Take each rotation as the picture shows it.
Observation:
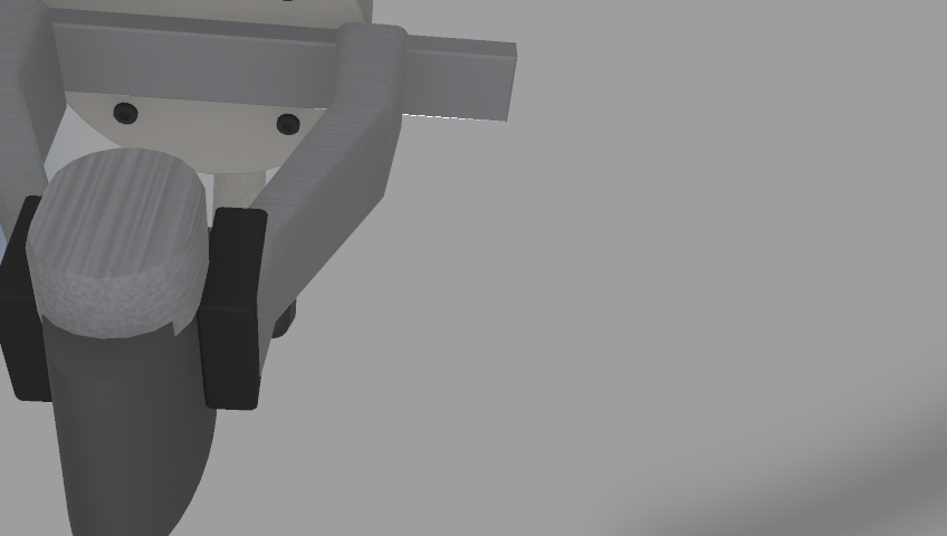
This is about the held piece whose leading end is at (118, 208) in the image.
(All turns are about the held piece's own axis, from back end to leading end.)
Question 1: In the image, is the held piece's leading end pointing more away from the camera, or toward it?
toward

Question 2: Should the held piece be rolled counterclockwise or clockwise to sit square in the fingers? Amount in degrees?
counterclockwise, 1°
